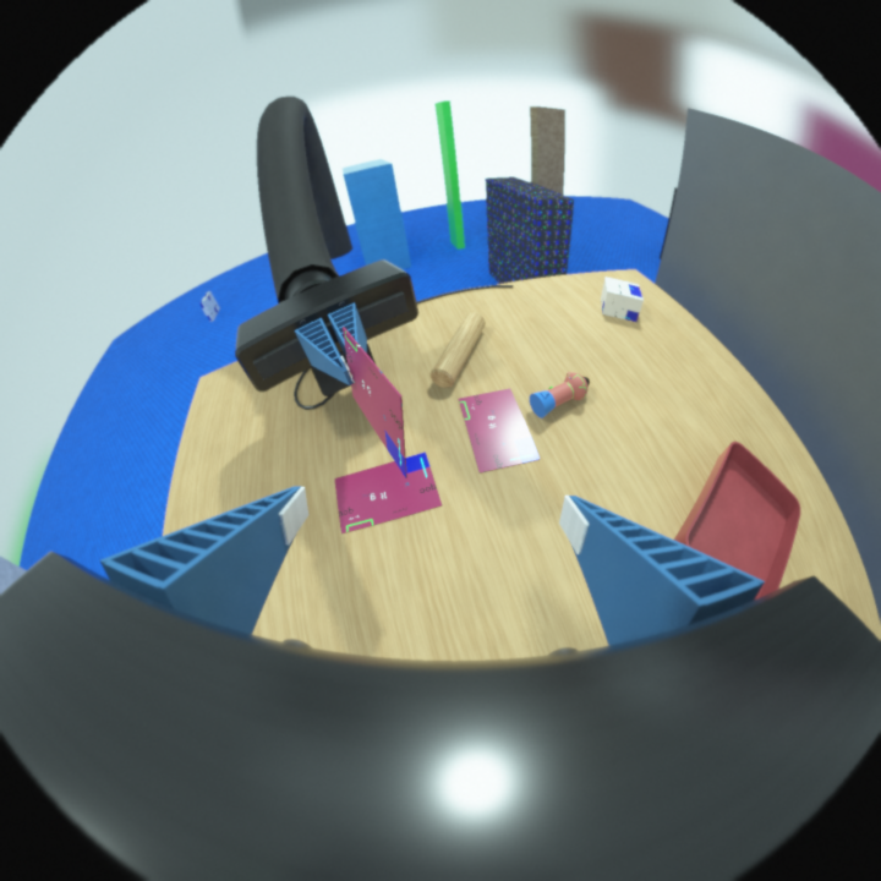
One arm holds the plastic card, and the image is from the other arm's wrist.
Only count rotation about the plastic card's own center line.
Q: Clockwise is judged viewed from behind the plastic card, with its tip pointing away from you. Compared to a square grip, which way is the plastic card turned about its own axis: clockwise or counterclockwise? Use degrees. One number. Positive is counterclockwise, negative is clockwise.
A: +12

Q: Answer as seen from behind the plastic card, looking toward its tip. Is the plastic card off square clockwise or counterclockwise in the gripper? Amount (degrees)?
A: Counterclockwise, 12°
